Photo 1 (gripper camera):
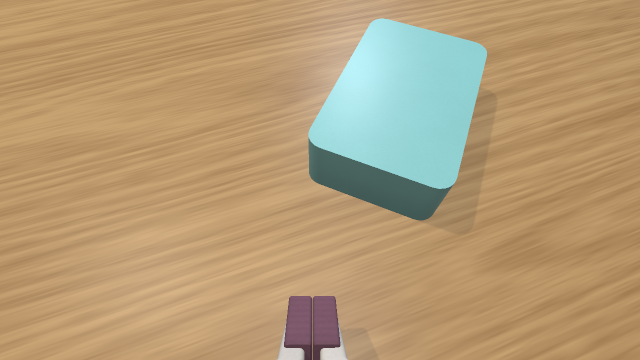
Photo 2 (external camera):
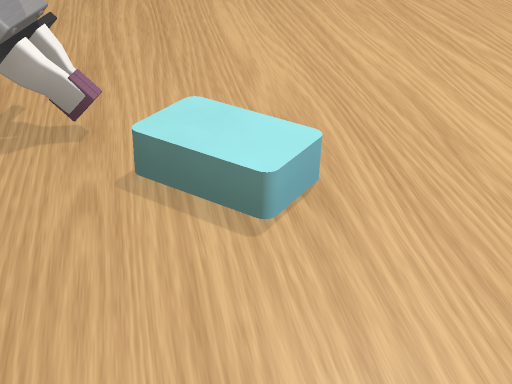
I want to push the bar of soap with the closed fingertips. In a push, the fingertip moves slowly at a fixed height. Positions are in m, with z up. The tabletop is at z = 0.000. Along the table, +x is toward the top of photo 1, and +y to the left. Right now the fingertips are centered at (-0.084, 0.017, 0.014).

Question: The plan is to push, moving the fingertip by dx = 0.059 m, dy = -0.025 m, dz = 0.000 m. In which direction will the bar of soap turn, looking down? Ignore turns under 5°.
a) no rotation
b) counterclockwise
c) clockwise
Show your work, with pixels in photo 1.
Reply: The push goes from (312, 325) to (377, 166).
In photo 1, it goes mostly up.
The center of mass is at (399, 109).
The push's line passes through the center of mass.
Pushing up, through the center of mass, slides it with almost no turn.
Answer: a

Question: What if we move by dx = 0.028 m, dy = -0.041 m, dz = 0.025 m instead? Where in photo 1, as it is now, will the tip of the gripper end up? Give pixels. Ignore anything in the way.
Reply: (454, 206)
